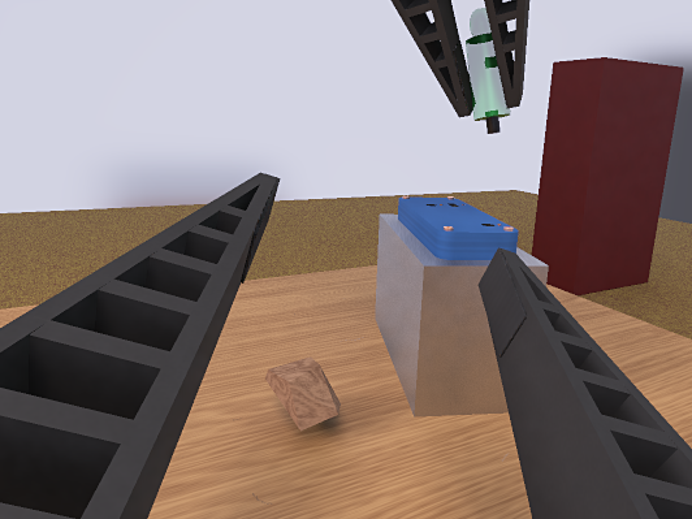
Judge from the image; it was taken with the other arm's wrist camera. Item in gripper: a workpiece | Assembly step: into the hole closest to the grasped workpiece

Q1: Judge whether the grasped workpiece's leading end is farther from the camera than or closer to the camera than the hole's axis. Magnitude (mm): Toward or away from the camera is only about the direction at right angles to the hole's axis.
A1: Hard to tell from this view: probably between 5.0 mm closer and 10.0 mm farther. A closer look or another angle would help.
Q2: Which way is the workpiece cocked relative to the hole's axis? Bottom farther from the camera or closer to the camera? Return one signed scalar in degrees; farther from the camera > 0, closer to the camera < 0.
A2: -5
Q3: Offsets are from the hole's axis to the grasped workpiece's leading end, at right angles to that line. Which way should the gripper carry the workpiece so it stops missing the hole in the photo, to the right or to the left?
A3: It should carry it to the right.
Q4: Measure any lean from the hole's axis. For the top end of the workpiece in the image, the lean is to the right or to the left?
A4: left
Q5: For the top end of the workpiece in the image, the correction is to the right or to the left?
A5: right
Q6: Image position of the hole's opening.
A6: x=488, y=225
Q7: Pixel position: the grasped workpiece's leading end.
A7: x=493, y=133
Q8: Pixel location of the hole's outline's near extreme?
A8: x=487, y=226
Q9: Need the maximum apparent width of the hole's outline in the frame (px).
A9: 13 px
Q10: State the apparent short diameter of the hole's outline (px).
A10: 2 px
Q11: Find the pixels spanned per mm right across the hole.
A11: 2.0
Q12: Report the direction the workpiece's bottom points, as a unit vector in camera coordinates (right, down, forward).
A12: [0.13, 0.99, 0.09]
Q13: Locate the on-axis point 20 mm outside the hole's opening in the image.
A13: x=491, y=186
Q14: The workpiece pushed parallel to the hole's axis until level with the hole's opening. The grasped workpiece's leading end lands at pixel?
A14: x=485, y=225
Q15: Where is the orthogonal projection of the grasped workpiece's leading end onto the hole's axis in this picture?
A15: x=496, y=133
